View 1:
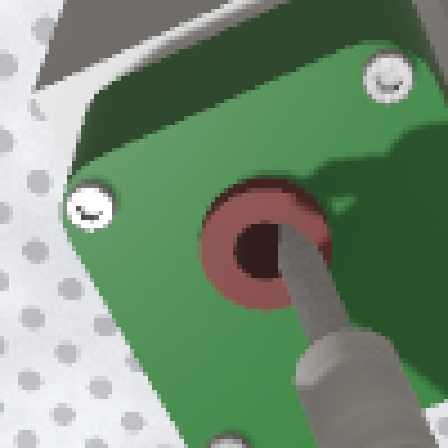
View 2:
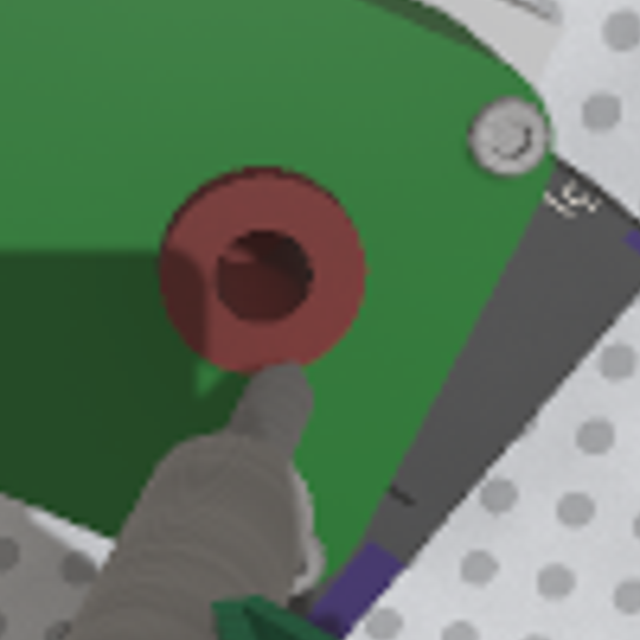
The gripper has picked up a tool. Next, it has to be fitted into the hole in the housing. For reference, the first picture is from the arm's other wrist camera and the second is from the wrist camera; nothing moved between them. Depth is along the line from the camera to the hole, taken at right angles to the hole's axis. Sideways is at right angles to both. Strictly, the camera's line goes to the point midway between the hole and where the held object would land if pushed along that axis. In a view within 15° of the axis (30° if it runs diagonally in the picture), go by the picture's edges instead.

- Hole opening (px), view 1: [265, 251]
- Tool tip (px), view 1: [284, 223]
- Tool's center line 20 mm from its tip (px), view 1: [320, 309]
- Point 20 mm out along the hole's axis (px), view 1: [265, 319]
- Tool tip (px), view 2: [294, 365]
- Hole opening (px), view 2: [263, 277]
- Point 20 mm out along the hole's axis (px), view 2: [286, 343]
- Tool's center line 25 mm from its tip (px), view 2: [246, 472]
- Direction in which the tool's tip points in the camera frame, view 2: [0.29, -0.31, 0.91]
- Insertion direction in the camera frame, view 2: [0.04, -0.29, 0.96]
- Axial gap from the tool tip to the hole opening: 5.2 mm
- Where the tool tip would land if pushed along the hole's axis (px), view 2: [288, 347]
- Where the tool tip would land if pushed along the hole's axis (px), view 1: [283, 207]
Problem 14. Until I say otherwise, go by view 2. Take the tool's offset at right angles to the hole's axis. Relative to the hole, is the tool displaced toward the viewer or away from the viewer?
Away from the viewer
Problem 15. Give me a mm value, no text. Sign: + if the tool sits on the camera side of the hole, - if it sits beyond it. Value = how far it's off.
-6.9
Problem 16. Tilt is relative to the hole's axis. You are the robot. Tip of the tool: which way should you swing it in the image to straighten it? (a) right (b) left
b
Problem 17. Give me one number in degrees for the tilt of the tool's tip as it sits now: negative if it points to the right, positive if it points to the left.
-14°
